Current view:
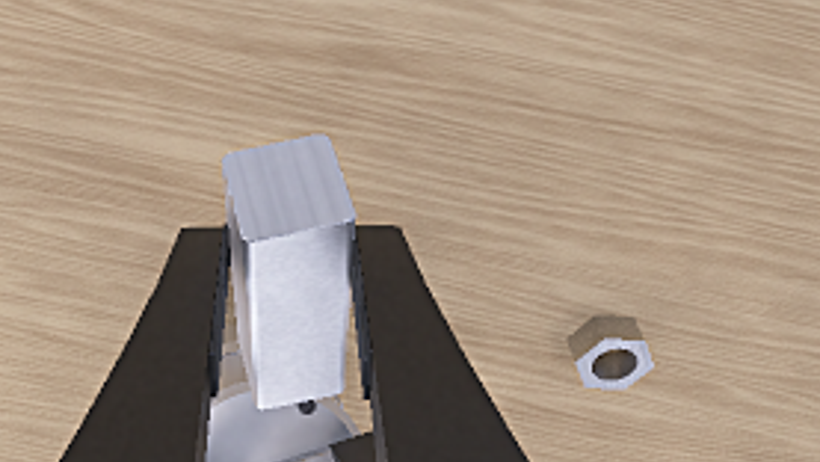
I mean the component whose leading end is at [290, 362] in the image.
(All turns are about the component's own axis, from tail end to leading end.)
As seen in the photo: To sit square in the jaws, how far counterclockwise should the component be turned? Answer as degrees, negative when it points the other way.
-13

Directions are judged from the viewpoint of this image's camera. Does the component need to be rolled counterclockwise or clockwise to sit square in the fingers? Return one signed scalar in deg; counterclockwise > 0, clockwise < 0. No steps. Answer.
-13
